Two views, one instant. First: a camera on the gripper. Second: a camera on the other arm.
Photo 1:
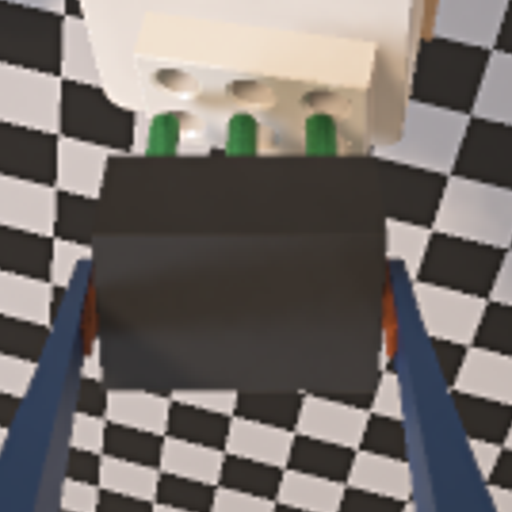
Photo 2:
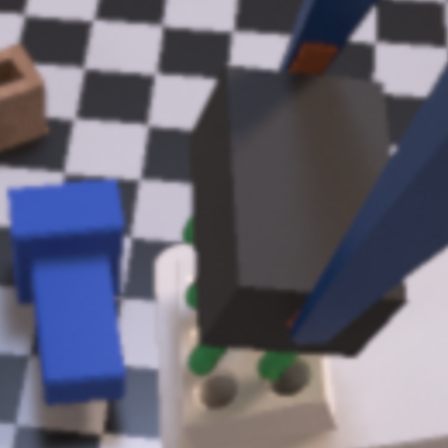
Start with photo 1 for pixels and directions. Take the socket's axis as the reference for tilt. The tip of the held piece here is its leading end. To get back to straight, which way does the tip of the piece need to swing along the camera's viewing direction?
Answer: Toward the camera
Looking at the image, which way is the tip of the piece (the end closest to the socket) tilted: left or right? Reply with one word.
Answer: left
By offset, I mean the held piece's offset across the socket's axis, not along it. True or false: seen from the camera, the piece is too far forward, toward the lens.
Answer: False
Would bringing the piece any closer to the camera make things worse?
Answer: No
